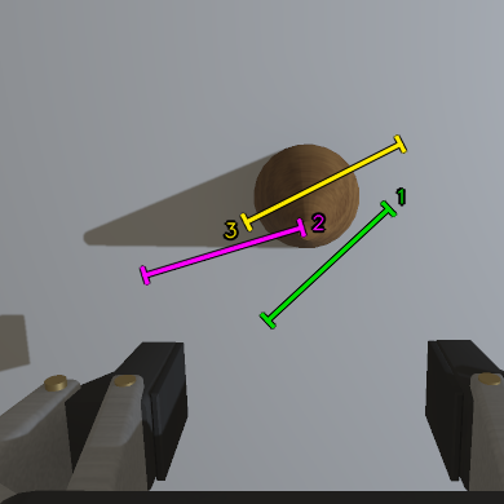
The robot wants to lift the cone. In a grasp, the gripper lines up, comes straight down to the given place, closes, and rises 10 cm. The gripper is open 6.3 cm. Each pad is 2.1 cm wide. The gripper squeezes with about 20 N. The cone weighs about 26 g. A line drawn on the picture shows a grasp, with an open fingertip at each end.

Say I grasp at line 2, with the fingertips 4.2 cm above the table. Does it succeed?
No.
